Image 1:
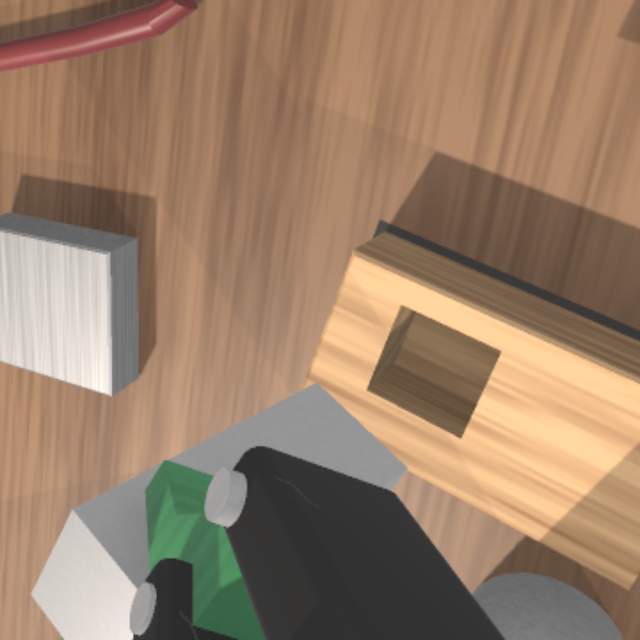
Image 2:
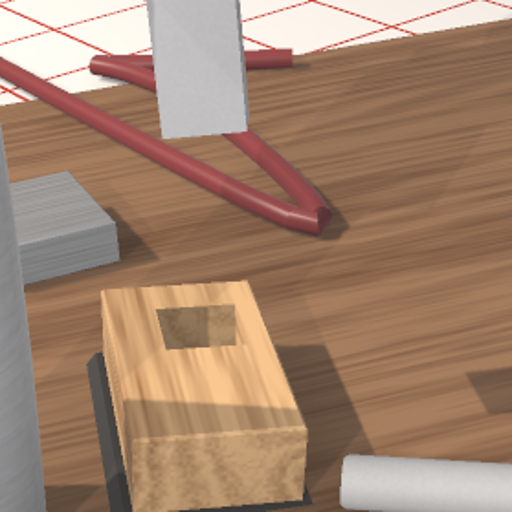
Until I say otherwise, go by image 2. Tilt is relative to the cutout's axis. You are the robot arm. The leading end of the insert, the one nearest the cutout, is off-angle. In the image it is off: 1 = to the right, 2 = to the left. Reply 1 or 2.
1

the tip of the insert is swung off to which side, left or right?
right

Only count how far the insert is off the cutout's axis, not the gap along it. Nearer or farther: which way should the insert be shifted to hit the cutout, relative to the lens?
Nearer

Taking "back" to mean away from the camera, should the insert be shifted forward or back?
forward

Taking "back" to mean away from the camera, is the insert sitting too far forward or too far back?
too far back

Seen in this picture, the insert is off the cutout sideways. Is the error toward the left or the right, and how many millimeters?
Toward the right, 0.6 mm

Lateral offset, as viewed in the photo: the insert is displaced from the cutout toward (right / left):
Right

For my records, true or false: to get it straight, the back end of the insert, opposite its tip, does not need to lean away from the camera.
True

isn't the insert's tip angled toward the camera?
yes
